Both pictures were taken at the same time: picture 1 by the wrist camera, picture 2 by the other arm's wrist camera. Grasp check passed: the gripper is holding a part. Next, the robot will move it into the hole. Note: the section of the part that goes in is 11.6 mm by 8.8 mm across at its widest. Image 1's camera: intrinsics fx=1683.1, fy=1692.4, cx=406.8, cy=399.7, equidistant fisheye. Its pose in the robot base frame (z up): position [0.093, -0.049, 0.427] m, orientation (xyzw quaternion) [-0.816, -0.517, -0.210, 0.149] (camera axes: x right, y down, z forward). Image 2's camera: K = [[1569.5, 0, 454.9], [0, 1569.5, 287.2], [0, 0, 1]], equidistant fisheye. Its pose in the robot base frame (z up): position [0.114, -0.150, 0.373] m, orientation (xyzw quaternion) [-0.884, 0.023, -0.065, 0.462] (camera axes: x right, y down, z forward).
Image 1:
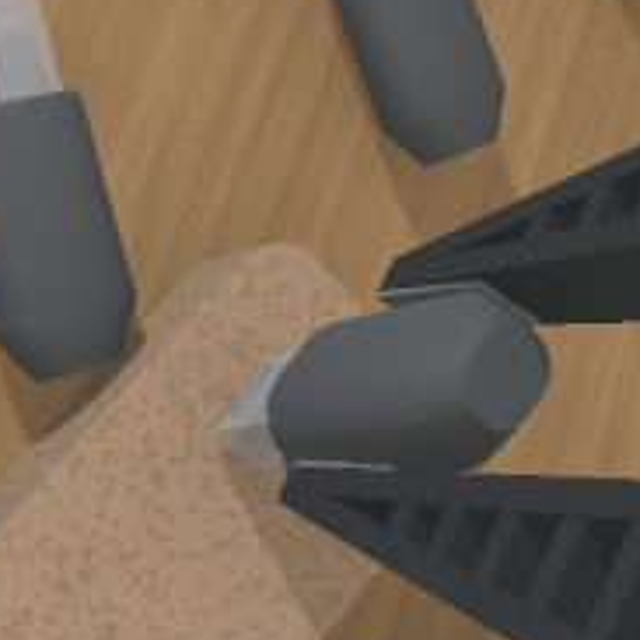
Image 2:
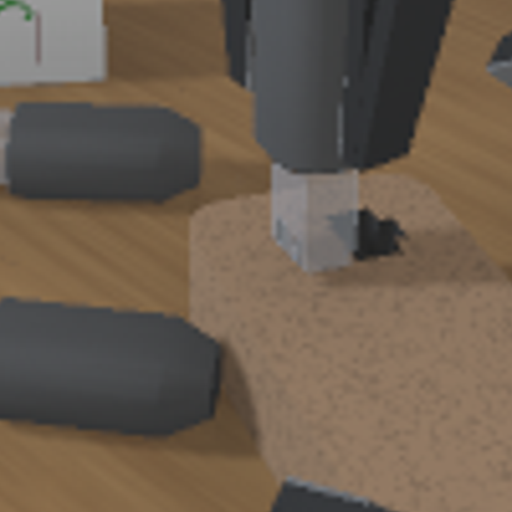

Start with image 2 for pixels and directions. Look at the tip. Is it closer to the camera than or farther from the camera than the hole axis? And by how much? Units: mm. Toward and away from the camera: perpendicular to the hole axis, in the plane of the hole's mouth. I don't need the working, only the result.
7.3 mm closer

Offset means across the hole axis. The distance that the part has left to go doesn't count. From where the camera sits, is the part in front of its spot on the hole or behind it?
in front

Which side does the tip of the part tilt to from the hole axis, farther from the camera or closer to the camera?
Closer

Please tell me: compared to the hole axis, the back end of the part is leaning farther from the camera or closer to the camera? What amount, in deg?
4° farther

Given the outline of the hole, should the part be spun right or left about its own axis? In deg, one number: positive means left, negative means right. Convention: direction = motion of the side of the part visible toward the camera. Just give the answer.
1

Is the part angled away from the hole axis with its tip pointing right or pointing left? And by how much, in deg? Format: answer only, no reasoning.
2° right
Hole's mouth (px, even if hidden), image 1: (332, 447)
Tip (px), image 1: (263, 412)
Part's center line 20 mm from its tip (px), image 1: (358, 398)
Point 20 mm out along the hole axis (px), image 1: (421, 447)
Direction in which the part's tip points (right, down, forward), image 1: [-0.55, 0.08, 0.83]
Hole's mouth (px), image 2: (363, 233)
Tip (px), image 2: (310, 250)
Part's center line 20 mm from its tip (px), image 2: (313, 111)
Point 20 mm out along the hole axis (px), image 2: (373, 104)
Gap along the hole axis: 1.5 mm
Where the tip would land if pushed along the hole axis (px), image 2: (309, 260)
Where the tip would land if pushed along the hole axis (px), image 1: (257, 413)

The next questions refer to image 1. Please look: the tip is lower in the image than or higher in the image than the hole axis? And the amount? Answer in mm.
4.0 mm higher

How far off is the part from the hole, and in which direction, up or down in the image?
4.0 mm up
